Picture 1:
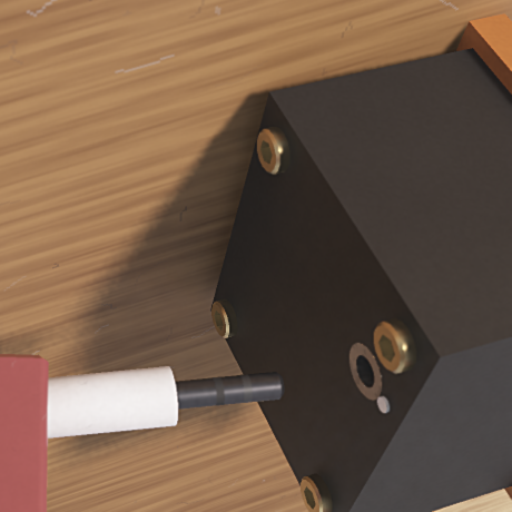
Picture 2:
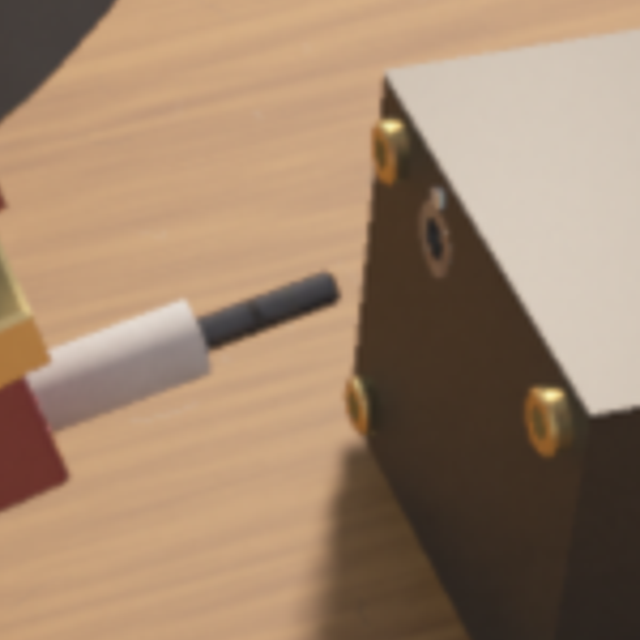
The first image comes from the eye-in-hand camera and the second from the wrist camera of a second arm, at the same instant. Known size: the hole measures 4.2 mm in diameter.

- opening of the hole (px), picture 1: (365, 371)
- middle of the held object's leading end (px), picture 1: (281, 385)
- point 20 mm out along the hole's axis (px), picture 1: (220, 412)
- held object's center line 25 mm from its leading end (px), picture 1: (84, 404)
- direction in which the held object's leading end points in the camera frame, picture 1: [0.99, -0.09, 0.06]
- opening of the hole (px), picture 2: (435, 239)
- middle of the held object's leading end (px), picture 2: (335, 285)
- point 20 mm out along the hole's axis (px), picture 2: (232, 273)
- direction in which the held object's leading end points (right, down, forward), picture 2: [0.93, -0.35, 0.08]
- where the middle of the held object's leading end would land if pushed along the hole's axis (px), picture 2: (439, 267)
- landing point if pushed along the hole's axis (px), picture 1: (354, 364)

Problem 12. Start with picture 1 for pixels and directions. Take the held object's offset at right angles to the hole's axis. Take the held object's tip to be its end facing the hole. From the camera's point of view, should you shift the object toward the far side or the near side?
The near side

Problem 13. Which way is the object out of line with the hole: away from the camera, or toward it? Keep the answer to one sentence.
It is out of line away from the camera.

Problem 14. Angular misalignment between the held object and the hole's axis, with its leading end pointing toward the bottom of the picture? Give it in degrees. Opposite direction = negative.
+10

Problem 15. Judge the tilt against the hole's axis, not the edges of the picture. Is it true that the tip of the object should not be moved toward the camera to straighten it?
Yes

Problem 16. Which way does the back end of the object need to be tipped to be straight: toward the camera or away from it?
The back end needs to be tipped toward the camera.

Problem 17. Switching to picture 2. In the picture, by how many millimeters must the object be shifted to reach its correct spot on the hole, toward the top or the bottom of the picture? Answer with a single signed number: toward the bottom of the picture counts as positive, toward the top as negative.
-2.7 mm
